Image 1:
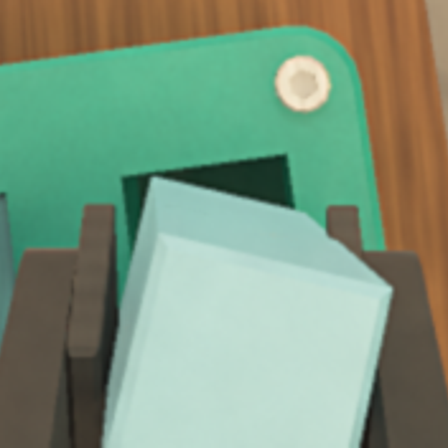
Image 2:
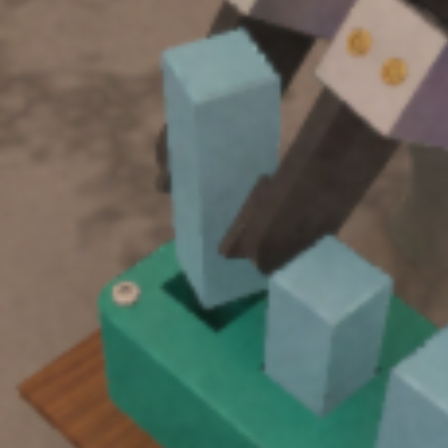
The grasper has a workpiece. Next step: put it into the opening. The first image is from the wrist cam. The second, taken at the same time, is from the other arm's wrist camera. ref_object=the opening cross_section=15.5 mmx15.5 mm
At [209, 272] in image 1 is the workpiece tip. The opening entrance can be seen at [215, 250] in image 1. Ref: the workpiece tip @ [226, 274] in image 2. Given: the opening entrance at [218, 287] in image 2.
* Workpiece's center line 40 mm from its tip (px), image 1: [240, 361]
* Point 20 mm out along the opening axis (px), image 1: [214, 282]
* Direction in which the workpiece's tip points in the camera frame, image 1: [-0.06, 0.16, 0.99]
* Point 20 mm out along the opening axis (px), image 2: [218, 211]
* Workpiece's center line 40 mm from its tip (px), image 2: [221, 98]
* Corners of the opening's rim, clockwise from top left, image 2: [158, 286], [219, 244], [277, 289], [216, 333]
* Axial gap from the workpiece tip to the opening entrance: 3.2 mm
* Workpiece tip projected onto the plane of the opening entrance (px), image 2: [226, 285]
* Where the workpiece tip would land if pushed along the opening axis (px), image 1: [210, 267]
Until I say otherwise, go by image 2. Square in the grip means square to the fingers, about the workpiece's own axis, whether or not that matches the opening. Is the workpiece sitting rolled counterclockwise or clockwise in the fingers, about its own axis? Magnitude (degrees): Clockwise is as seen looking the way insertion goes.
Clockwise, 13°
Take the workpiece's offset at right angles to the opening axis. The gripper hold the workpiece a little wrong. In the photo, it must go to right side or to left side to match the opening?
Left side
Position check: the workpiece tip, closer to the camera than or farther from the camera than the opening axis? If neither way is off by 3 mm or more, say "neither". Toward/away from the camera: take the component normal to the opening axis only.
neither
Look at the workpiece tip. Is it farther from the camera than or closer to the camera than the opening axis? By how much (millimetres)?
Farther, 0.5 mm
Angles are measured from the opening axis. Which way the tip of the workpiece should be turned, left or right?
It should be turned to the left.
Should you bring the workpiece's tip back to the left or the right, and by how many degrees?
The left, 2°
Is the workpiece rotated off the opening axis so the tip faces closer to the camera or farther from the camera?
Closer
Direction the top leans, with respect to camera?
Away from the camera.
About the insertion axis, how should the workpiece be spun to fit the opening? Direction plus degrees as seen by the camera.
CCW 21°
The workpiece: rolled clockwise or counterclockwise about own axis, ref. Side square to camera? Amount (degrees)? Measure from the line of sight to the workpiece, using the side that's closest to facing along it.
Counterclockwise, 22°
